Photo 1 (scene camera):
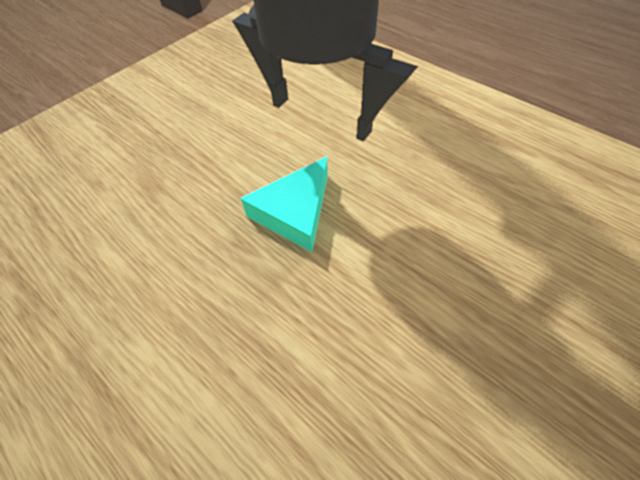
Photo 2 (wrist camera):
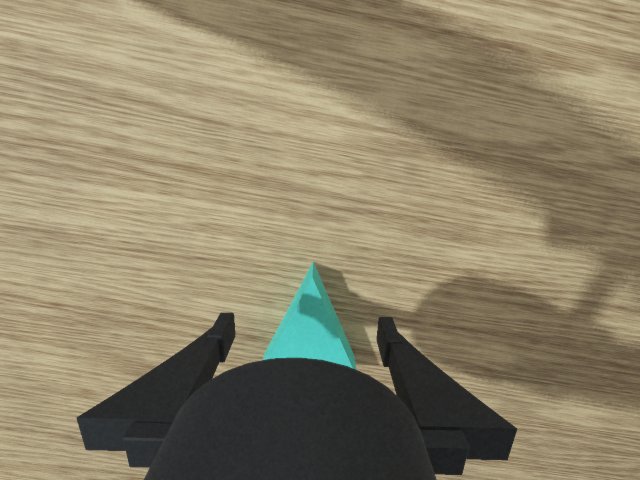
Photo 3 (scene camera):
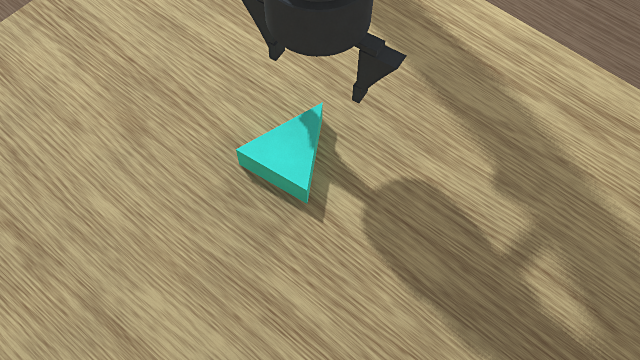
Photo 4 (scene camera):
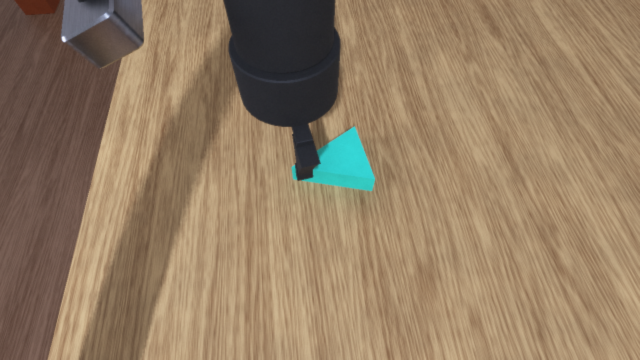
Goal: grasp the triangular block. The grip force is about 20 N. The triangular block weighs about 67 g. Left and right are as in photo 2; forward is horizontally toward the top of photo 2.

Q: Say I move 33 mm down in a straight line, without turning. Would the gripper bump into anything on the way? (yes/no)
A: no
